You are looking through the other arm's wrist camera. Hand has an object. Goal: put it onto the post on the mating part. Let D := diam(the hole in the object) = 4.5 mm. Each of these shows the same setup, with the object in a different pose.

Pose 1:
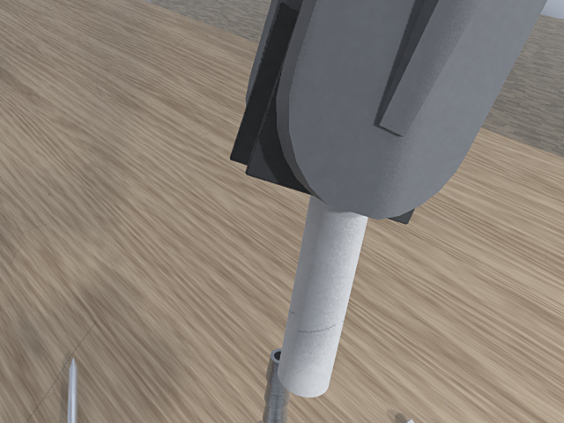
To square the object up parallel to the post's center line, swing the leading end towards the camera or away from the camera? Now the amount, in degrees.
2.7° away
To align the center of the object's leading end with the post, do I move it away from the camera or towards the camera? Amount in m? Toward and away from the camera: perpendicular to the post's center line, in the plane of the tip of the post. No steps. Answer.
0.0041 m away
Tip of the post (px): [280, 355]
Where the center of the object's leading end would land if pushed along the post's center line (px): [302, 380]
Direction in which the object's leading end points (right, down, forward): [-0.16, 0.96, 0.23]

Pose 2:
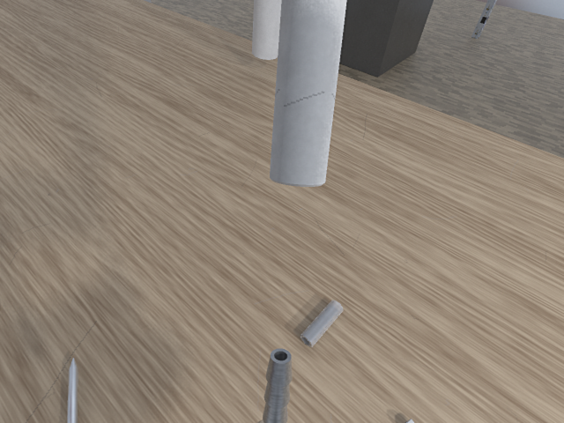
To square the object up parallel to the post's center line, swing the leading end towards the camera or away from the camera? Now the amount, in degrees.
0.0°
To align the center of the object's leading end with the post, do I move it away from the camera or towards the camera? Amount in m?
0.0000 m
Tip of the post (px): [280, 355]
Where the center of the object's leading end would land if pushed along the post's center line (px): [280, 355]
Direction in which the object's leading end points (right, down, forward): [-0.08, 0.96, 0.27]

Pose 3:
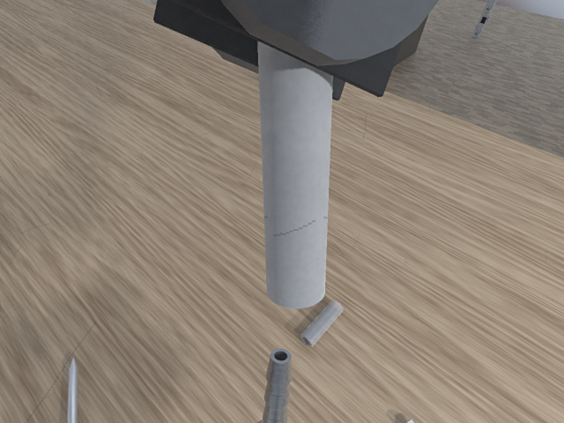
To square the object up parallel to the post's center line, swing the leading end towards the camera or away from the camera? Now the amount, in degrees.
4.3° towards
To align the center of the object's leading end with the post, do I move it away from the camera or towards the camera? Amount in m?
0.0051 m away
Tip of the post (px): [280, 355]
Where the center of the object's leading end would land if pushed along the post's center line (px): [286, 383]
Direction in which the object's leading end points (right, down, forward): [0.01, 0.94, 0.33]

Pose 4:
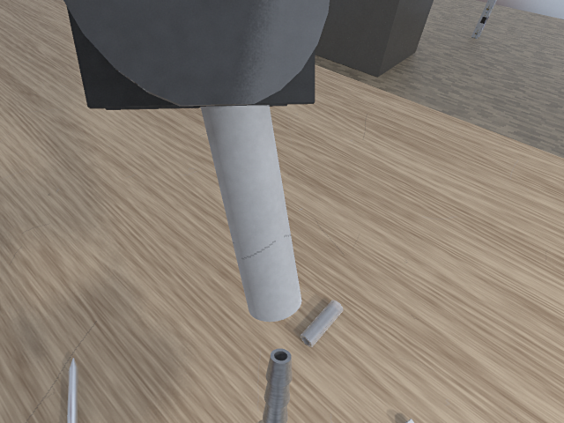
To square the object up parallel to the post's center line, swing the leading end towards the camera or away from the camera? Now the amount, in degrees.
4.5° towards
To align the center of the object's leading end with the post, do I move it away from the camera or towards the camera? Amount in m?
0.0029 m away
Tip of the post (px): [280, 355]
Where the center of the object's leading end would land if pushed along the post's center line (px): [270, 369]
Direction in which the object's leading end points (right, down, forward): [0.16, 0.93, 0.33]

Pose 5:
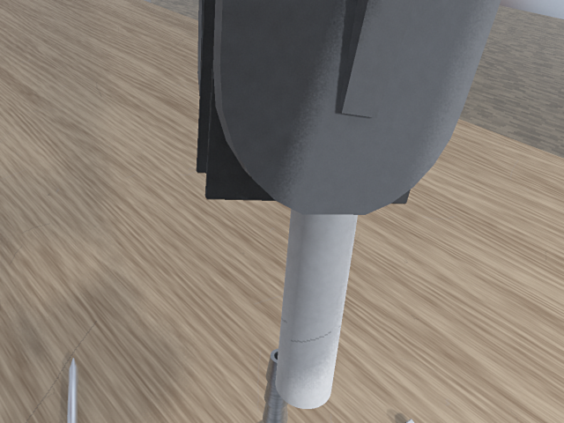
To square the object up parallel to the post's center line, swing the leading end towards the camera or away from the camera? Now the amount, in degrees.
0.0°
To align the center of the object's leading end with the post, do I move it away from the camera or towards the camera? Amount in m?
0.0066 m away
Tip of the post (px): [280, 355]
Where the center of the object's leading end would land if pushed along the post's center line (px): [301, 395]
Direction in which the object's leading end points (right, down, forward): [-0.08, 0.96, 0.27]

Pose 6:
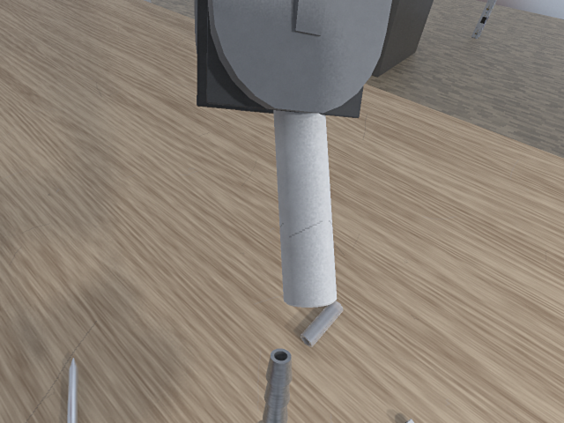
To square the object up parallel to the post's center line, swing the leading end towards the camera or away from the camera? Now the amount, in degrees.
17.7° away
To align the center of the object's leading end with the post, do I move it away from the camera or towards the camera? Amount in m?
0.0019 m away
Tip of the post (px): [280, 355]
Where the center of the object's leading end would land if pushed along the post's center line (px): [302, 368]
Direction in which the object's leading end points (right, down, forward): [0.05, 1.00, -0.05]

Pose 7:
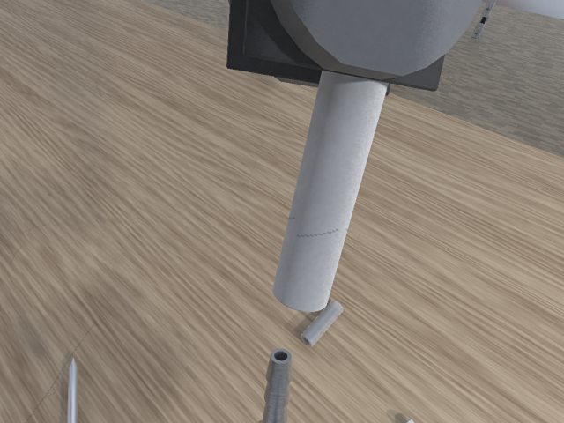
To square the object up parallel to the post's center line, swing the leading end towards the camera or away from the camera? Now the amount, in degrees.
2.1° away
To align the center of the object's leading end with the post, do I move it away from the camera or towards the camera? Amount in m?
0.0039 m away
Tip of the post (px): [280, 355]
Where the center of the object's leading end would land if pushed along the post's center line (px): [290, 377]
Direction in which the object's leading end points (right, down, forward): [-0.21, 0.95, 0.24]

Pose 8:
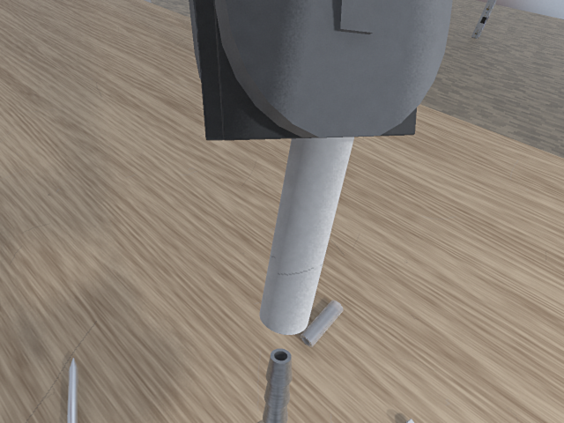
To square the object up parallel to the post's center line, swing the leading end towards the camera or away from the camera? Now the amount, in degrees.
3.5° towards
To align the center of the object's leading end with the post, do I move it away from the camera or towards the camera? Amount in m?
0.0001 m away
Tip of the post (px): [280, 355]
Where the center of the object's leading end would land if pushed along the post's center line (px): [280, 356]
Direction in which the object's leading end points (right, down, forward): [-0.17, 0.93, 0.33]
